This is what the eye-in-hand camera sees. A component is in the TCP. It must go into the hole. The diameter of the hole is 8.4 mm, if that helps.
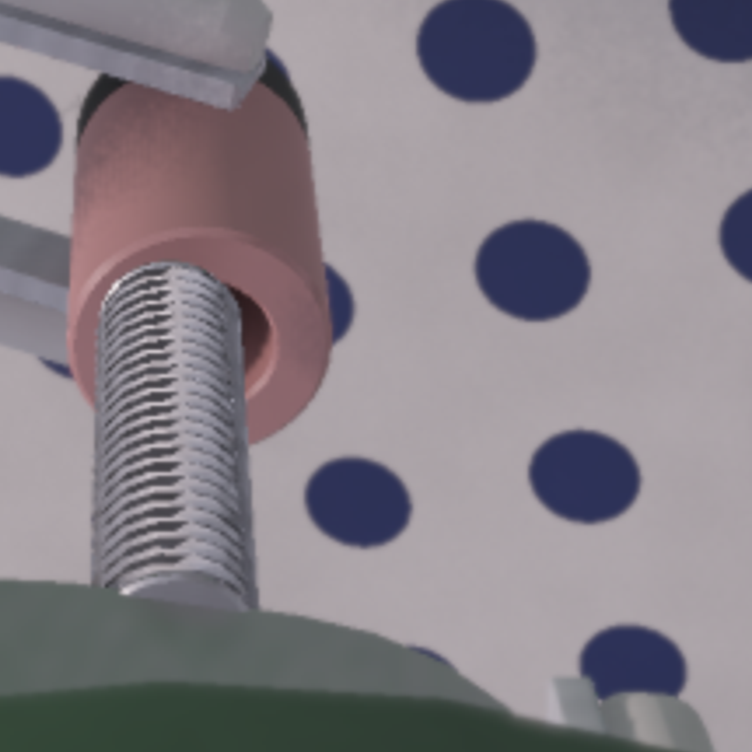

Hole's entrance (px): [200, 347]
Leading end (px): [169, 319]
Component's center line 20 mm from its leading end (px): [173, 526]
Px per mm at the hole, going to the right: 17.6
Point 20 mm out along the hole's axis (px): [207, 549]
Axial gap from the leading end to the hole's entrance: 3.3 mm
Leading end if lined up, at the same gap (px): [201, 377]
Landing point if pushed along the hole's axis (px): [168, 290]
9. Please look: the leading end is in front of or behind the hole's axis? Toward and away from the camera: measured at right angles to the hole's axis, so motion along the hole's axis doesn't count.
In front
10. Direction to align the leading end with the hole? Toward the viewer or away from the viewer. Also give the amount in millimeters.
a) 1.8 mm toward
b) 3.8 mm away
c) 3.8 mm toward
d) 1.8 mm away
b
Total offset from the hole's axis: 4.1 mm
